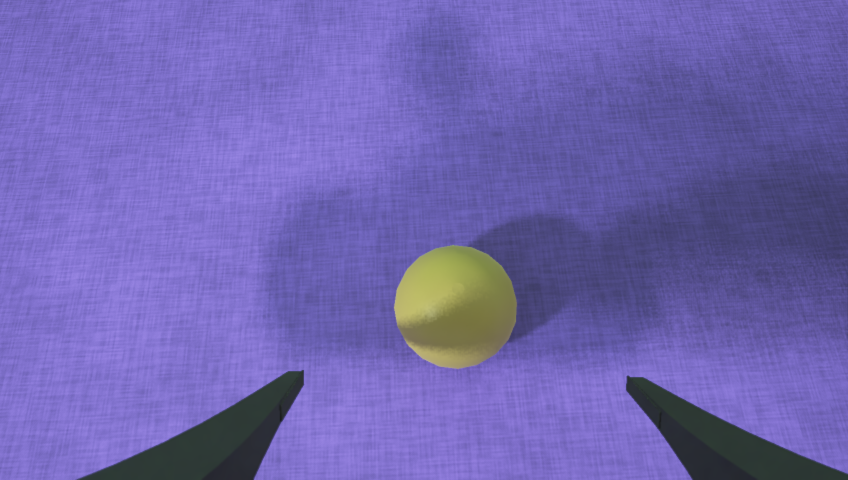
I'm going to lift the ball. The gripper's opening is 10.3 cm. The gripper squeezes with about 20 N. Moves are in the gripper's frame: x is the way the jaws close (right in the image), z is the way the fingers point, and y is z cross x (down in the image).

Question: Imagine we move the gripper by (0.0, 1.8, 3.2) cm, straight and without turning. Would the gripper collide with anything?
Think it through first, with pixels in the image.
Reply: Path of the gripper's tip: (464, 379) to (458, 392)
Height above the table: 4.8 cm to 1.1 cm
Nothing is in the way.
Answer: No
